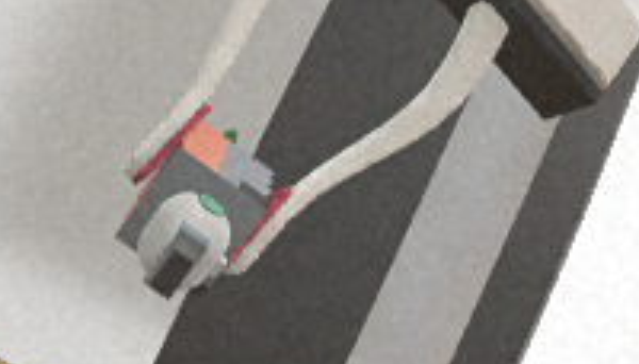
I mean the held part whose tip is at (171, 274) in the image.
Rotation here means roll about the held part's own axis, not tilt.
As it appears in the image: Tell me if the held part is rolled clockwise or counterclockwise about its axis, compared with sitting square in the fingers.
counterclockwise

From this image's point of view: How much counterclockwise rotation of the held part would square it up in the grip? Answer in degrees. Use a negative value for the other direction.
-10

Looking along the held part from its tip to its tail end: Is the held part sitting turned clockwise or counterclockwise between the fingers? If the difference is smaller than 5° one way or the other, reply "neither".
counterclockwise
